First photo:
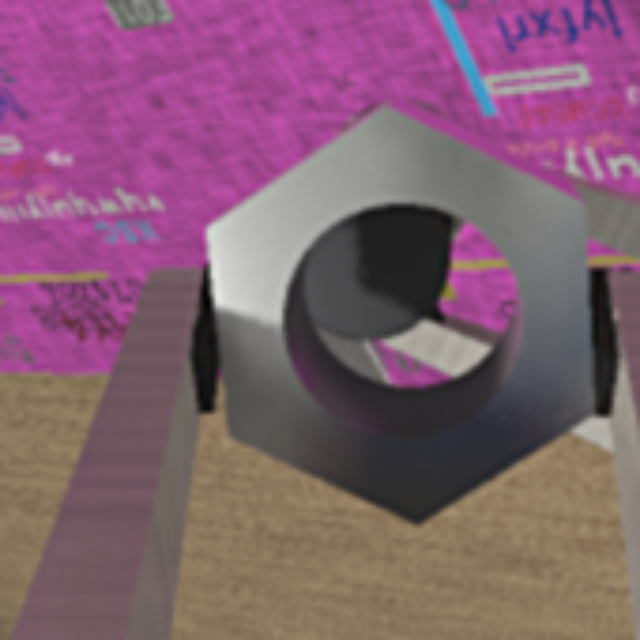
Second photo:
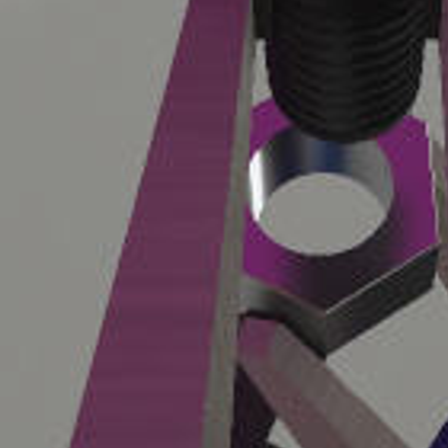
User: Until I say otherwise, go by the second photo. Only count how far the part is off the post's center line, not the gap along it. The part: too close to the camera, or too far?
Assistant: Too close
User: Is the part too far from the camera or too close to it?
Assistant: Too close to the camera, by 5.6 mm.
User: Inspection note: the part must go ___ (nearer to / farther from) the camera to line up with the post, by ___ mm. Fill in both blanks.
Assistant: Farther from, 5.6 mm
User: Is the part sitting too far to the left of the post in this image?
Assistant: Yes
